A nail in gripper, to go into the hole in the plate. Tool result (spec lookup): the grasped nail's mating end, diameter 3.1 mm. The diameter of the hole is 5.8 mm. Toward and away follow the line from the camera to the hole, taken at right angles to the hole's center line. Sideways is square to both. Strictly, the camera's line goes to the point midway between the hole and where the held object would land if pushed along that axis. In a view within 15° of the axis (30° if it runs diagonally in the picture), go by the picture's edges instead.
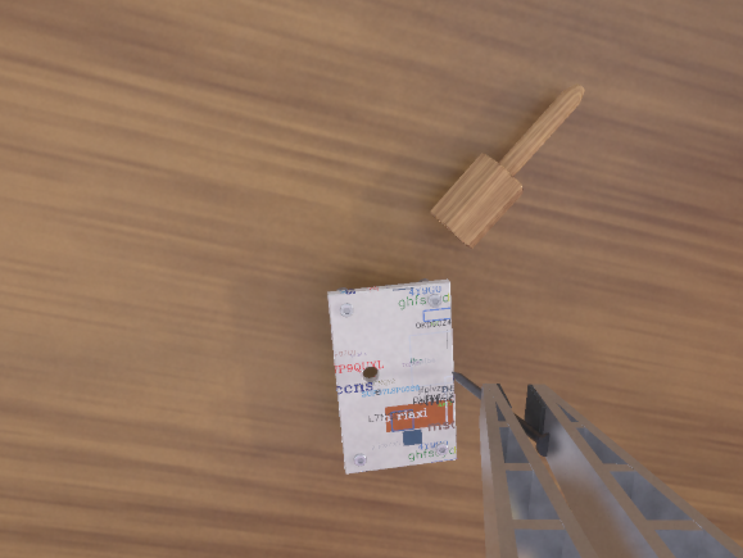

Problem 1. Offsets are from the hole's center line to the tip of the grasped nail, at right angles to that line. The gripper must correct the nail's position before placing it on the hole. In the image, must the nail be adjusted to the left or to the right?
To the left

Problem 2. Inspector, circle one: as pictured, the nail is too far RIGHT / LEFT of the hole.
Right

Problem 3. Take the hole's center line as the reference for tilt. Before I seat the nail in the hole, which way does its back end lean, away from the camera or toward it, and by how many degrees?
Away from the camera, by 8 degrees.

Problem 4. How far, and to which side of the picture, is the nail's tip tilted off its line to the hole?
15° to the left

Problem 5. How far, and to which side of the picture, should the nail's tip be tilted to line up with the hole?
15° to the right

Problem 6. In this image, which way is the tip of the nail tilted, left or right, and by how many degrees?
Left, 15 degrees
